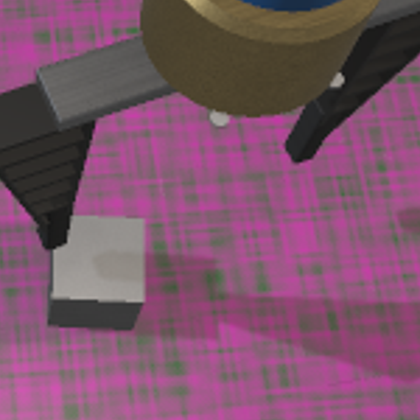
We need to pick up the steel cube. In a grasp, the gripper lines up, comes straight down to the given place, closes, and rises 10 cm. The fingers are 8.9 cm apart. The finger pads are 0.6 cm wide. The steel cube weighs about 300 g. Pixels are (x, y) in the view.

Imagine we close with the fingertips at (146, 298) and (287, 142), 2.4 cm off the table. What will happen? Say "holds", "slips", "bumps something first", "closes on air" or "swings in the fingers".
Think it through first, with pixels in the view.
Way in: a finger hits the steel cube at (141, 285).
Answer: bumps something first
